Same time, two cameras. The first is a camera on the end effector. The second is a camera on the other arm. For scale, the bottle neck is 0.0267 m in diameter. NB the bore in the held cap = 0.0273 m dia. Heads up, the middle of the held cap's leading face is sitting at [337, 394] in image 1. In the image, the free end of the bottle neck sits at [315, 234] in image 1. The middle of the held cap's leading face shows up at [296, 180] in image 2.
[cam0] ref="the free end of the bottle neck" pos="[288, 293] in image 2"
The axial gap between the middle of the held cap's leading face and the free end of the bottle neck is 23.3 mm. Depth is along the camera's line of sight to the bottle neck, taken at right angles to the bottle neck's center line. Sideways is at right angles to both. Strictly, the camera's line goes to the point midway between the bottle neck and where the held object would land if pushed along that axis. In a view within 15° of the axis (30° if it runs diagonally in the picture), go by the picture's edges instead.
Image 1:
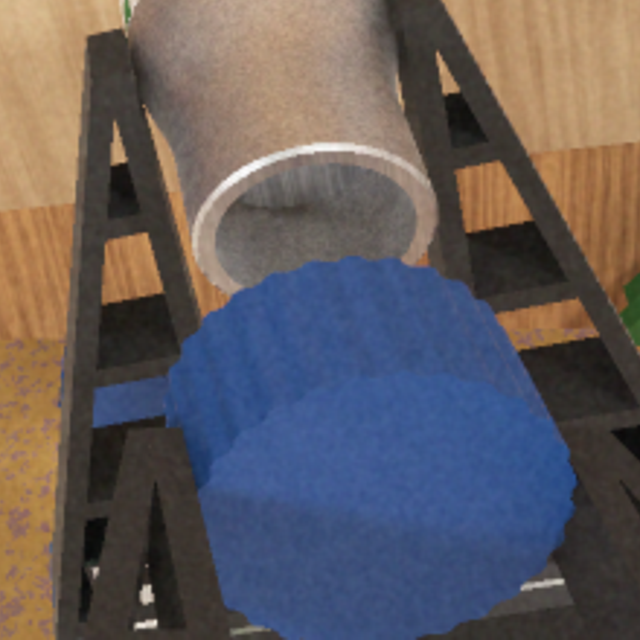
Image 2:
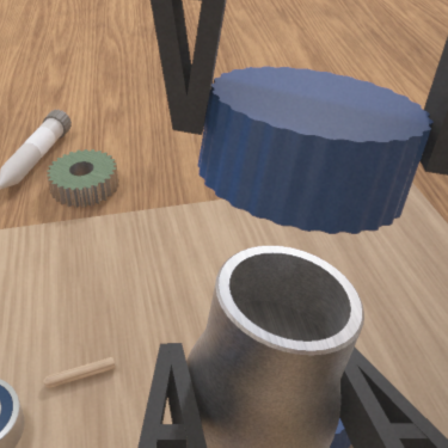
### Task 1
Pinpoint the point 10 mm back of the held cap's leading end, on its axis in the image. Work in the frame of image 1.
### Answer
[366, 475]

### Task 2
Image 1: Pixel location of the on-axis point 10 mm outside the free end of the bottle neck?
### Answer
[336, 307]

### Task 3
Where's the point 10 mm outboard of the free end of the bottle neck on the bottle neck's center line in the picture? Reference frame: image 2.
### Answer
[300, 254]

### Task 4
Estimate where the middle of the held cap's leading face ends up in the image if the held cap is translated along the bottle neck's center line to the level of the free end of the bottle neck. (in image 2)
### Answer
[269, 276]

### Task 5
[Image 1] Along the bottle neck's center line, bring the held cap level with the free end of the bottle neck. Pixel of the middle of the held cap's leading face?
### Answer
[287, 213]

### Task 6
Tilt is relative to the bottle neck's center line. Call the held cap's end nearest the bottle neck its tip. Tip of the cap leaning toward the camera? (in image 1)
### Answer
No

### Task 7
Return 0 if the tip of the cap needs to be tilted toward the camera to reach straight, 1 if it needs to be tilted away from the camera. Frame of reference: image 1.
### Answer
0

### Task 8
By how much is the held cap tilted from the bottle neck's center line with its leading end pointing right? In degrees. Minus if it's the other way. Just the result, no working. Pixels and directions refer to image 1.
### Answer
-3.6

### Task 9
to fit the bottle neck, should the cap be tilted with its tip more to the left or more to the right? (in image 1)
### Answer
right

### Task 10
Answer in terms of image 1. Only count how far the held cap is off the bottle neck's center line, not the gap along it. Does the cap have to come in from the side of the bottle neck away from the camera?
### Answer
No

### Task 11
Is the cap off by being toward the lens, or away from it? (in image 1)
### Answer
Toward the lens, 4.4 mm.
